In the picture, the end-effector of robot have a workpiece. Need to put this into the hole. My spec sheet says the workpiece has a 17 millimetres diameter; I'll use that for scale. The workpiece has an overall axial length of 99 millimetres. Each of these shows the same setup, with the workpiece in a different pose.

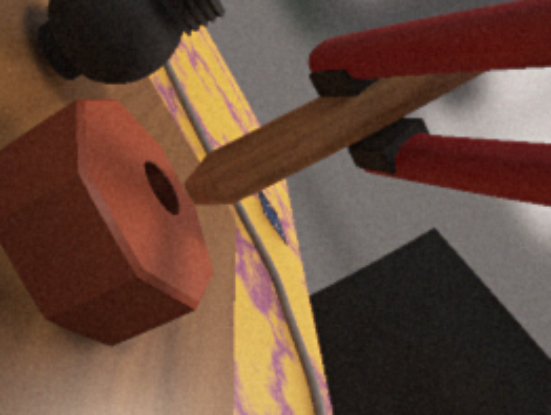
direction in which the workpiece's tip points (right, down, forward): [-0.89, 0.45, -0.04]

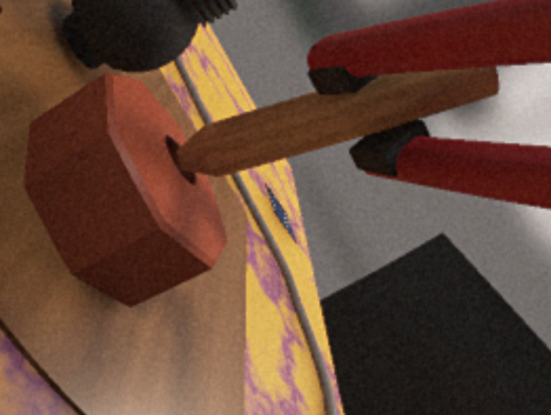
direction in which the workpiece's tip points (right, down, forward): [-0.95, 0.29, 0.12]

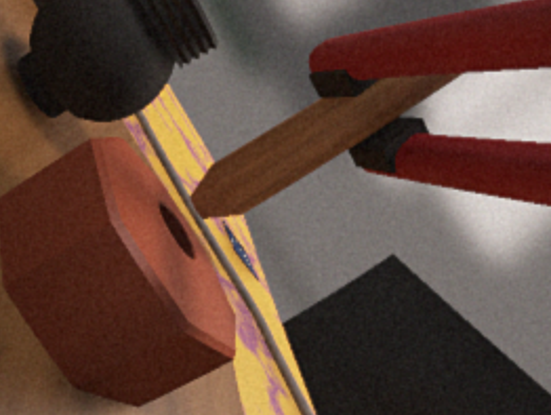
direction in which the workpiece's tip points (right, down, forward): [-0.85, 0.51, -0.13]

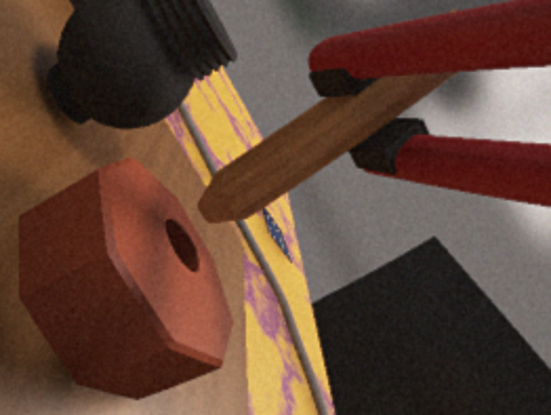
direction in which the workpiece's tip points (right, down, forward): [-0.83, 0.56, -0.01]

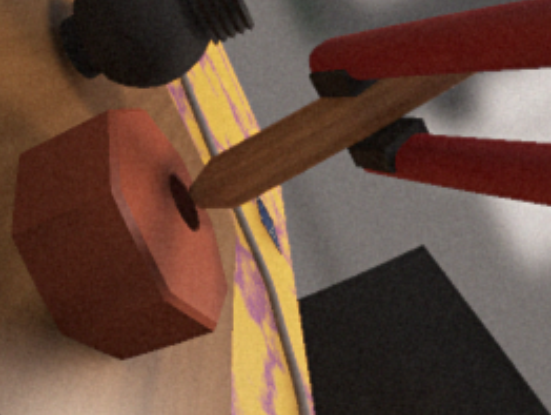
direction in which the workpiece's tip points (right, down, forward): [-0.88, 0.48, 0.01]
